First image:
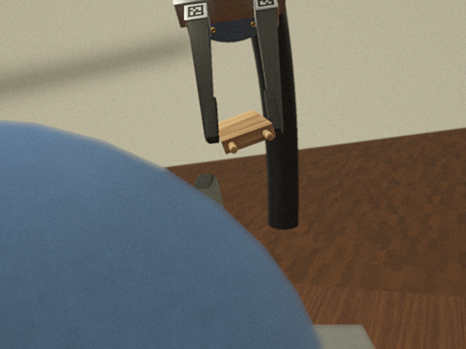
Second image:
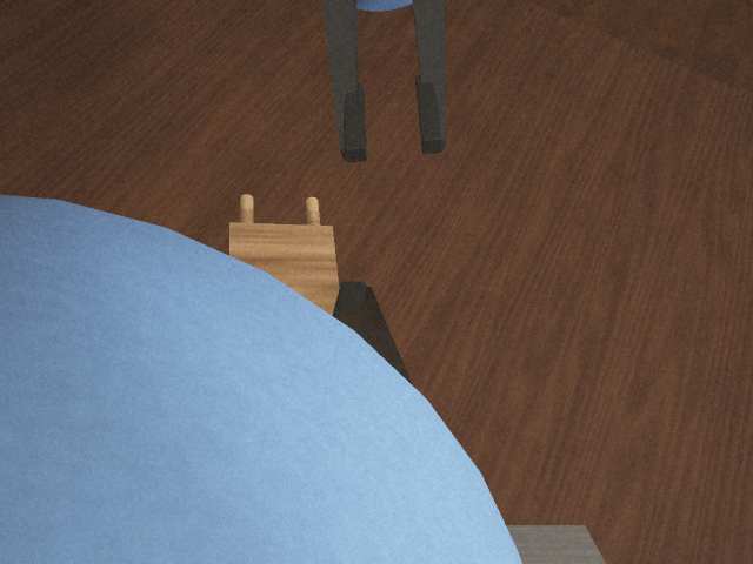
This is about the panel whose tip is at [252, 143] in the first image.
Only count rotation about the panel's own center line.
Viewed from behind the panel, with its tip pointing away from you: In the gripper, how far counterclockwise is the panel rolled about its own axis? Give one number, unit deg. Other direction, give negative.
-11
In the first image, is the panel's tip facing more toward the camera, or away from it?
Toward
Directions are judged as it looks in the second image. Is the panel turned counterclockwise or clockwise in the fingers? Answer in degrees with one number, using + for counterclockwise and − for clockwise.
-11
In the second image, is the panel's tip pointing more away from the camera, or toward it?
Away
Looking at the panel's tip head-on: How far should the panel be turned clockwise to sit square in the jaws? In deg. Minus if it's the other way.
+11
